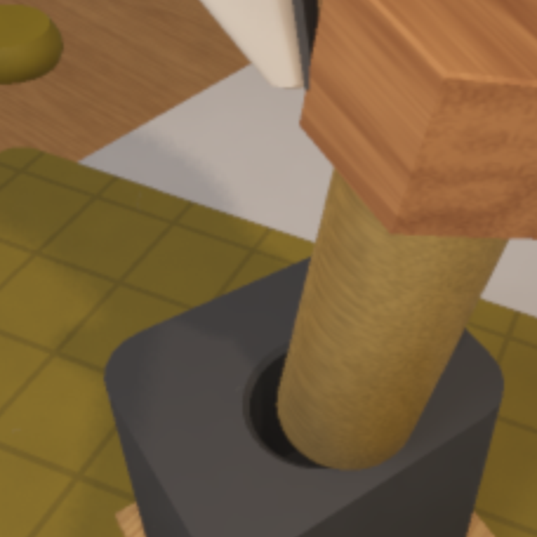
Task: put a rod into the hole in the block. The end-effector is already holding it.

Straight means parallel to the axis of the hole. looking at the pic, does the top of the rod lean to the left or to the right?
right
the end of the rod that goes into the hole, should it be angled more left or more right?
right
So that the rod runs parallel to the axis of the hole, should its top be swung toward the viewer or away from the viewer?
Away
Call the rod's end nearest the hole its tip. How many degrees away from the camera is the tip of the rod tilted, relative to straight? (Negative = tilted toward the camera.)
6.5°
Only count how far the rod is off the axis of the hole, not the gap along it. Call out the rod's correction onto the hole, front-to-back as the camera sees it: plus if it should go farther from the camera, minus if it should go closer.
+3.7 mm
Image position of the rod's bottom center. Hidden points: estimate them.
[348, 403]
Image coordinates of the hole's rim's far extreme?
[327, 338]
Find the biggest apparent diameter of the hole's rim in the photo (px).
149 px
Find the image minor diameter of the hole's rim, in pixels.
123 px
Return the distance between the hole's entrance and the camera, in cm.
19.8 cm
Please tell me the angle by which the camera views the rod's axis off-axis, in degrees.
29.3°
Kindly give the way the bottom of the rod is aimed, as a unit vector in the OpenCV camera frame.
[-0.29, 0.64, 0.71]
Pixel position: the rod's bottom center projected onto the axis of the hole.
[325, 389]
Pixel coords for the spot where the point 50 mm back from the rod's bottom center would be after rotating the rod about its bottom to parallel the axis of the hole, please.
[356, 240]
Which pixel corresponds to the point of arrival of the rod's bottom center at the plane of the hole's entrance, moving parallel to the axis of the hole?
[347, 411]
